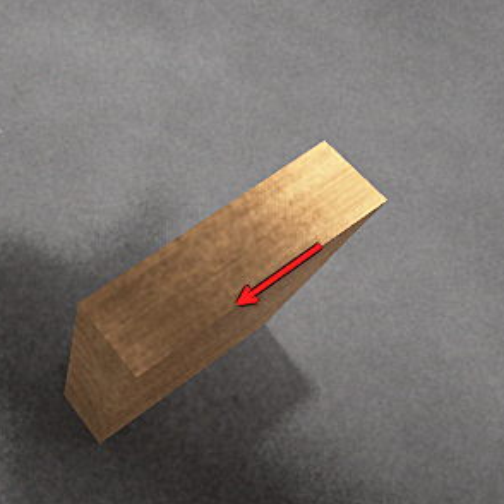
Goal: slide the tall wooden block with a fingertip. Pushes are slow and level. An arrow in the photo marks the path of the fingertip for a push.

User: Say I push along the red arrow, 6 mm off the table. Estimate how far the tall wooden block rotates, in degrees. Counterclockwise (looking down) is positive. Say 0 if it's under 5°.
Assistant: 0

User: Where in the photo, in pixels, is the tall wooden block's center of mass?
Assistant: (194, 316)

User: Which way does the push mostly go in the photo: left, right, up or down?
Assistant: left

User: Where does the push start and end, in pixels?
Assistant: From (319, 246) to (240, 302)
